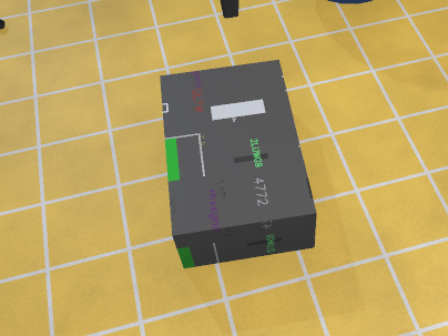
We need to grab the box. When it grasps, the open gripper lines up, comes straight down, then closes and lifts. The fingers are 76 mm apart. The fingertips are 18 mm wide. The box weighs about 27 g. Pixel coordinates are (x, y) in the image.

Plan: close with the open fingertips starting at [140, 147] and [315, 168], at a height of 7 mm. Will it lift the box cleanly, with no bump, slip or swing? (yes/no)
yes
